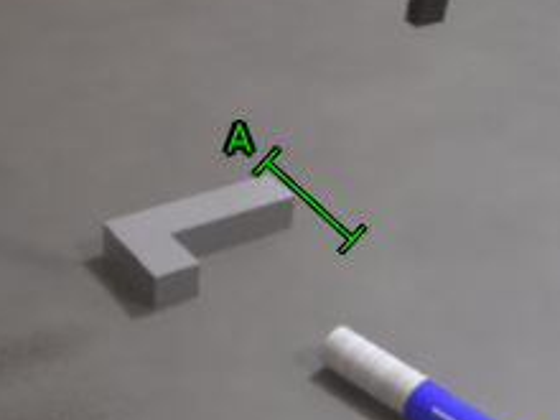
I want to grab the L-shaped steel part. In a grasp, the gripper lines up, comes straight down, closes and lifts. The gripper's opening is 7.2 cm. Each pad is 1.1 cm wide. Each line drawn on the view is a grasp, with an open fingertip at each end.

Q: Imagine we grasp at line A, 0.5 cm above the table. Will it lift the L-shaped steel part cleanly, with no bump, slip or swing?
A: No
